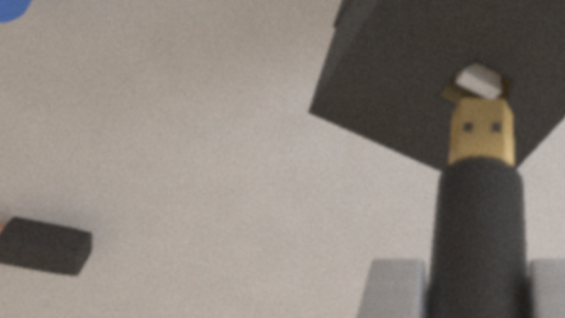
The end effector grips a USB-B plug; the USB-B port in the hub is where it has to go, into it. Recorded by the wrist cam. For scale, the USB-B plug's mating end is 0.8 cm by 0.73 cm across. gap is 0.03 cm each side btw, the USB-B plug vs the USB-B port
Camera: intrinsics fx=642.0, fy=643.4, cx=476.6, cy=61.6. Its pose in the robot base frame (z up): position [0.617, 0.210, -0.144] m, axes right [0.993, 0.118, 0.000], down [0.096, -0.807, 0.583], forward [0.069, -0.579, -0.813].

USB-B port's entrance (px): (478, 90)
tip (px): (482, 117)
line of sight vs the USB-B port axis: 38°
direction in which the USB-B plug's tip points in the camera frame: [0.02, -0.61, 0.79]
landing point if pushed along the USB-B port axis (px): (482, 85)
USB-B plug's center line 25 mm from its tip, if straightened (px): (484, 274)
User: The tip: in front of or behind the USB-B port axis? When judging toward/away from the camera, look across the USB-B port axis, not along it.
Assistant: in front
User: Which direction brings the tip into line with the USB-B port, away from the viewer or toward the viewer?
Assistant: away
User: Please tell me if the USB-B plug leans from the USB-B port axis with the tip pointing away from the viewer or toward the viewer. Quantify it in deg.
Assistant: toward, 2°
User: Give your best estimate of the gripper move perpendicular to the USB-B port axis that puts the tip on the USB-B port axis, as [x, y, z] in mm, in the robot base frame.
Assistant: [-0.4, -0.9, 0.0]
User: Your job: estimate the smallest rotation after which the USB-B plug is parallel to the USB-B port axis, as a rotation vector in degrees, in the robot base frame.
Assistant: [-2, 1, 0]
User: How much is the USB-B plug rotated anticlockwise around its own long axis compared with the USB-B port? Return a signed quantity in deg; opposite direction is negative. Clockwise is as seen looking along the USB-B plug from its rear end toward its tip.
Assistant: 33
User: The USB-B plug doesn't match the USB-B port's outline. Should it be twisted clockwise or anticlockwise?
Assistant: clockwise
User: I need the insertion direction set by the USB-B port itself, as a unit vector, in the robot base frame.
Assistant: [0.00, 0.00, -1.00]
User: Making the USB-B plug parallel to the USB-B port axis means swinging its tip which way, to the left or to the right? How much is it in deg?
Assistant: left, 1°
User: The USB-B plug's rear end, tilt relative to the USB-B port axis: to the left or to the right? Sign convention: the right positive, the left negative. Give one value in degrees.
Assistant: -1
